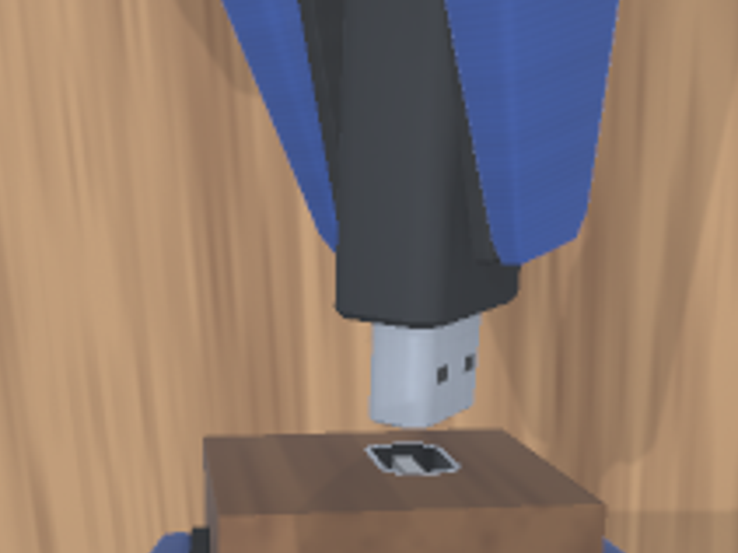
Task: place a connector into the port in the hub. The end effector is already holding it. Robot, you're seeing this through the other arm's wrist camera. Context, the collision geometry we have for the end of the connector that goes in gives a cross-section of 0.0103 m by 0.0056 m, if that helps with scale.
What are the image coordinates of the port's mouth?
(411, 458)
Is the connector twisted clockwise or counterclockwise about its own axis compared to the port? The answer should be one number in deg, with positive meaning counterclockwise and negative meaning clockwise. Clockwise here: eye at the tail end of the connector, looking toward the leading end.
-40.7
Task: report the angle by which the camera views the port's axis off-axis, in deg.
77.2
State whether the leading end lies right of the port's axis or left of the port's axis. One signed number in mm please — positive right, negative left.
1
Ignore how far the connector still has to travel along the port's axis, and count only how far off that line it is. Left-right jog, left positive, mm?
1 mm
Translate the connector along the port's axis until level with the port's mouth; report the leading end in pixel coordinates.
(419, 473)
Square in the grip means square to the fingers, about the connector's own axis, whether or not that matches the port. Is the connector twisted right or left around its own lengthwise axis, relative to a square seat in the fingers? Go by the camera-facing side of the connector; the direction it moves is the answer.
right
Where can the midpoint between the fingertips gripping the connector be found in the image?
(447, 245)
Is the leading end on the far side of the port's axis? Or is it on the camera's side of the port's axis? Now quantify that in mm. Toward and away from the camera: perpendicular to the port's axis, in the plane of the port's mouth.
6 mm to the camera's side
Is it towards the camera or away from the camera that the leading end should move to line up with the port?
away
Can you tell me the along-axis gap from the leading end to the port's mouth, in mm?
5
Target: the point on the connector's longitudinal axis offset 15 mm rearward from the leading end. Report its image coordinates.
(434, 220)
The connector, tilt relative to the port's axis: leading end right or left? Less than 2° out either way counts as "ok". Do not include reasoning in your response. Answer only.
ok
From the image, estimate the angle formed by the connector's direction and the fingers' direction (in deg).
13.0
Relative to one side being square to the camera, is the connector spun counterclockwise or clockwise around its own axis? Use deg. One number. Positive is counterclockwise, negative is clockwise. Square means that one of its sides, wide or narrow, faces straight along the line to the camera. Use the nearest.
-27.8
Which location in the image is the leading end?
(421, 412)
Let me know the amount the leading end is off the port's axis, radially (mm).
6
